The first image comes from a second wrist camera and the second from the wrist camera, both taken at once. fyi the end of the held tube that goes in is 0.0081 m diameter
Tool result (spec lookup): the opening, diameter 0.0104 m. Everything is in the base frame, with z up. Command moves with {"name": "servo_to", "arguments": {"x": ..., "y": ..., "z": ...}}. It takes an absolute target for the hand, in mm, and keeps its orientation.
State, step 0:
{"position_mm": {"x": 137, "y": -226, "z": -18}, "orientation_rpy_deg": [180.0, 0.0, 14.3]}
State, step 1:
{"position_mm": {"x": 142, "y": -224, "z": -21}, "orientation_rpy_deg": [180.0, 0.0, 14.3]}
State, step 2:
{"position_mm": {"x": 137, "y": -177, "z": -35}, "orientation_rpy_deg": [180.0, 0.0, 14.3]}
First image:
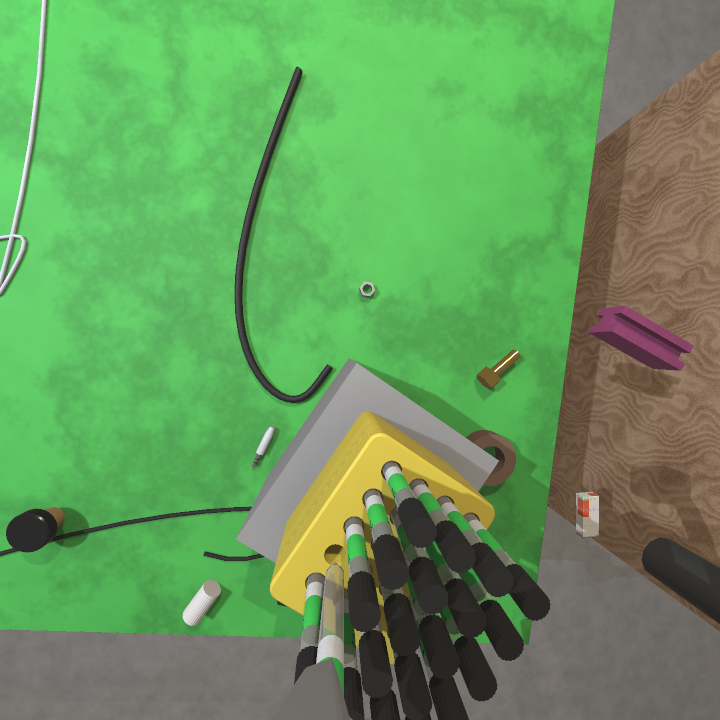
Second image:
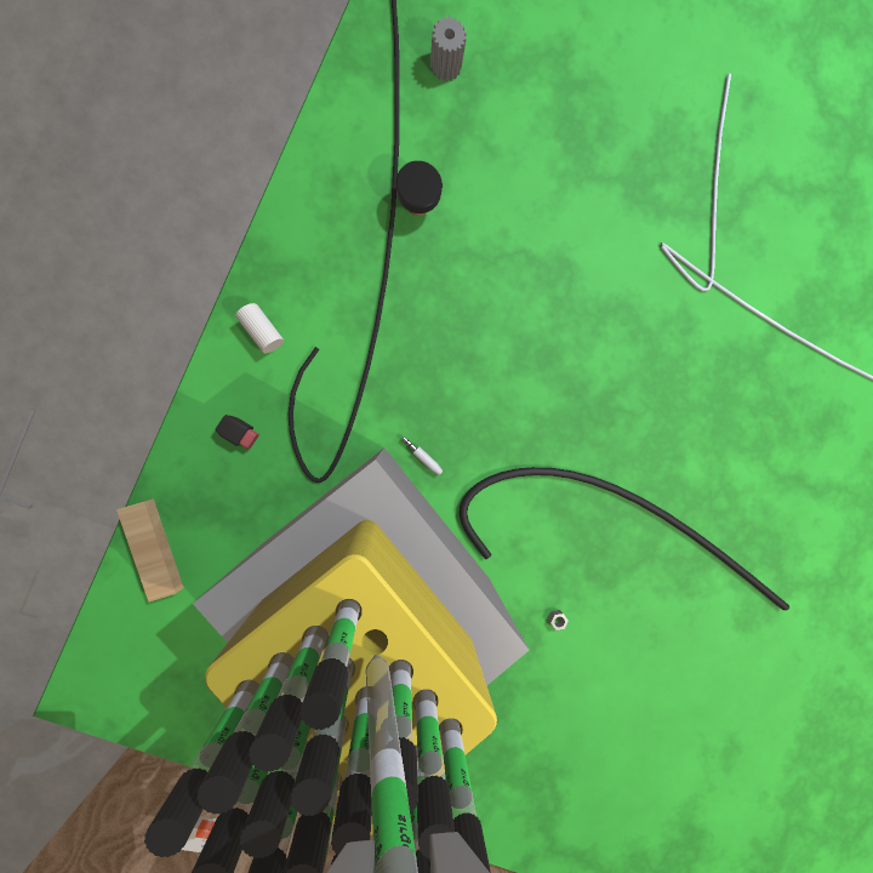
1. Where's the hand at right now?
{"x": 137, "y": -177, "z": -35}
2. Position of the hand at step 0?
{"x": 137, "y": -226, "z": -18}
